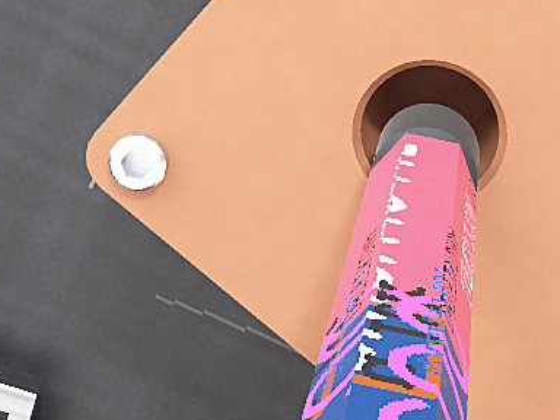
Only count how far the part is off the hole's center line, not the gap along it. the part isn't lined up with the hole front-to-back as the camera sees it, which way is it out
back, away from the camera
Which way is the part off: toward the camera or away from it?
Away from the camera, 1 mm.
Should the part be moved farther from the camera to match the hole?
No
